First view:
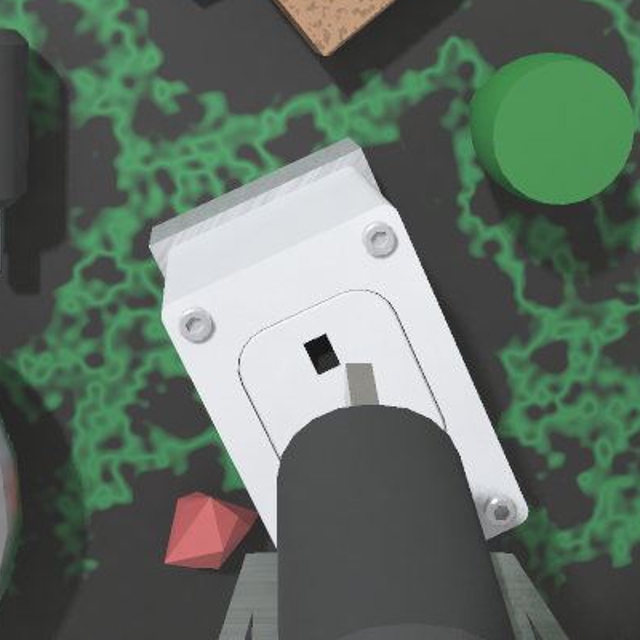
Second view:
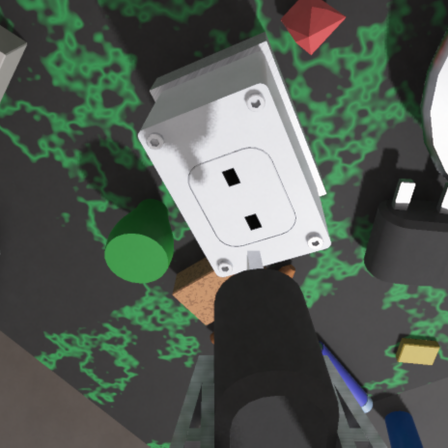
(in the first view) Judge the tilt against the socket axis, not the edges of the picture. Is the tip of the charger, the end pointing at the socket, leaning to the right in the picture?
Yes
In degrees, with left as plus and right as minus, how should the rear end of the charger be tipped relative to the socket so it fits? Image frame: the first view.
-8°
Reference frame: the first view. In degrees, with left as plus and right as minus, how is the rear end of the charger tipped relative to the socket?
+8°
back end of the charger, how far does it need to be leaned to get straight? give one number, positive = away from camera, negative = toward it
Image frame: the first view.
-8°
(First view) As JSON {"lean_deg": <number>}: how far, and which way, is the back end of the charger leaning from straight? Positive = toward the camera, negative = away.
{"lean_deg": -8}
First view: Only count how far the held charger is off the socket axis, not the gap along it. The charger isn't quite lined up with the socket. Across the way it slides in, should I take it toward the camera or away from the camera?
away
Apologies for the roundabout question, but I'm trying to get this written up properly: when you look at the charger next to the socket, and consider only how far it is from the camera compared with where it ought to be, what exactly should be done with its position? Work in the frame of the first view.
Move it farther from the camera
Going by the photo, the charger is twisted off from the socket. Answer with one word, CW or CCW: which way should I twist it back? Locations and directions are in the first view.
CCW
